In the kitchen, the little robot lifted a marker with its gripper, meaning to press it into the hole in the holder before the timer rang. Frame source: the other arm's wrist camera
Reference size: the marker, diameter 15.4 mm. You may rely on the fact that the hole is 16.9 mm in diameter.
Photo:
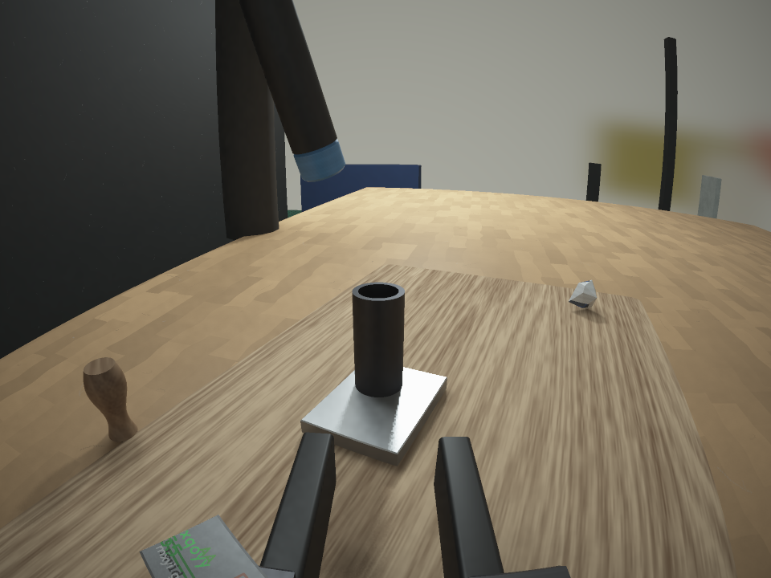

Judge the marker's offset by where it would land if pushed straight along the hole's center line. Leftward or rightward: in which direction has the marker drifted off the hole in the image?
Leftward

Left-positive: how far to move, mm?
-19 mm

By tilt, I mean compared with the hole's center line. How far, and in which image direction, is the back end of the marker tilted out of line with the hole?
15.7° to the left

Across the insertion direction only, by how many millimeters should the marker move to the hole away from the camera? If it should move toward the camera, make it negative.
+20 mm

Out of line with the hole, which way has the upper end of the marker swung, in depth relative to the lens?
Toward the lens

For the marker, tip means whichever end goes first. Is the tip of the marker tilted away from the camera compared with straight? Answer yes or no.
yes
